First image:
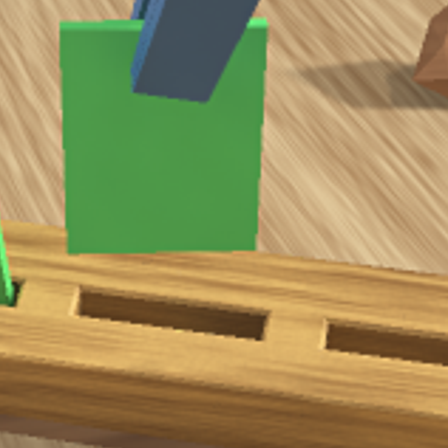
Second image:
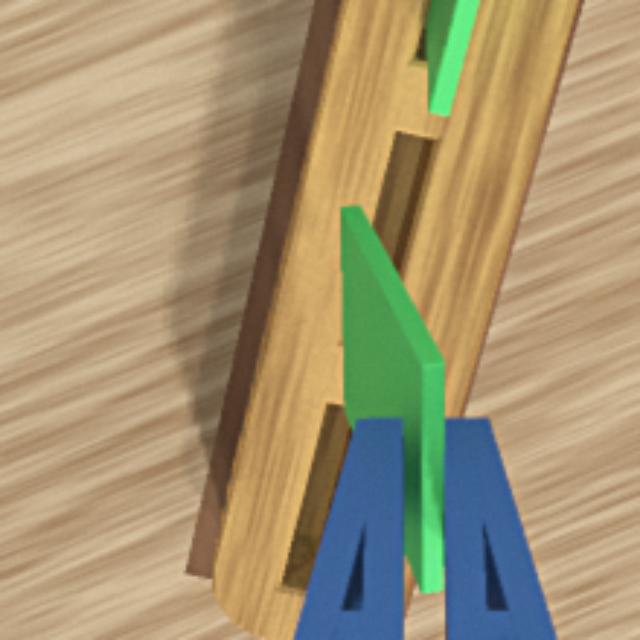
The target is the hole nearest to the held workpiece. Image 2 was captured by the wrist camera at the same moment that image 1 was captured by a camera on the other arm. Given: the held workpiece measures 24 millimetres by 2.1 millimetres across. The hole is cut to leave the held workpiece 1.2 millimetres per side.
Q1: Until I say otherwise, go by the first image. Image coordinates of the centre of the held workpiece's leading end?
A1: [161, 248]
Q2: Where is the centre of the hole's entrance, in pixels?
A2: [169, 312]
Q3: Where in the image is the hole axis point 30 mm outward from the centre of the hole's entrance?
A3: [159, 164]
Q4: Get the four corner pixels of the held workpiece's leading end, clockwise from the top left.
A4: [66, 245], [254, 242], [256, 251], [66, 255]
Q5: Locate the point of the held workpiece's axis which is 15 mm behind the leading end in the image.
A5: [162, 148]
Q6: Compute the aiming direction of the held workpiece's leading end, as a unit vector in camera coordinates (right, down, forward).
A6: [0.01, 0.81, 0.59]
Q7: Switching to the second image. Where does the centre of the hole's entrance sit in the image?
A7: [387, 243]
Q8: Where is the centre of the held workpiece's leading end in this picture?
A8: [351, 309]
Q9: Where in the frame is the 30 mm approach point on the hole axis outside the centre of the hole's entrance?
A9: [383, 368]
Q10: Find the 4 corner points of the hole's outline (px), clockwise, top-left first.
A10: [395, 132], [434, 141], [380, 349], [342, 341]
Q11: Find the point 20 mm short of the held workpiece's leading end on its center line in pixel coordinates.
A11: [399, 411]
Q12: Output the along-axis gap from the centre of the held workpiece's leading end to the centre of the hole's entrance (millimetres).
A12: 17.9
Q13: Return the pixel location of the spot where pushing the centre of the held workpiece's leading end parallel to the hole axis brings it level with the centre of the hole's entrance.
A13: [356, 240]
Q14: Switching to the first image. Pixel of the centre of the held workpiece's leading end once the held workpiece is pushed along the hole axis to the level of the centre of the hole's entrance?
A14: [167, 333]
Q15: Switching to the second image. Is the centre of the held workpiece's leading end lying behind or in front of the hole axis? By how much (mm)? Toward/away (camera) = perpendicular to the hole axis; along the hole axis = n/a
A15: 0.2 mm in front
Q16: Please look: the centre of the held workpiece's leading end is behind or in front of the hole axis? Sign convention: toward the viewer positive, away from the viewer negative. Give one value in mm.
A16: +0.2
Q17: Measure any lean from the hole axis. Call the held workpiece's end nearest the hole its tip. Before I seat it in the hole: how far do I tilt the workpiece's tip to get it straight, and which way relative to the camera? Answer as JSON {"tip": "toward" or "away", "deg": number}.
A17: {"tip": "away", "deg": 3}
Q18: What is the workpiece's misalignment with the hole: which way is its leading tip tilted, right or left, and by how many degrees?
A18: Left, 15 degrees
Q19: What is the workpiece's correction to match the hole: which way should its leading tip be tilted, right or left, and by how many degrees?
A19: Right, 15 degrees
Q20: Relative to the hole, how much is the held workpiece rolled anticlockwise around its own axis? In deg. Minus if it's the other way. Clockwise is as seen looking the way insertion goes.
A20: +14
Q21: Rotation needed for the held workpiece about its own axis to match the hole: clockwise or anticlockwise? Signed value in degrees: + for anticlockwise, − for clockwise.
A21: -14
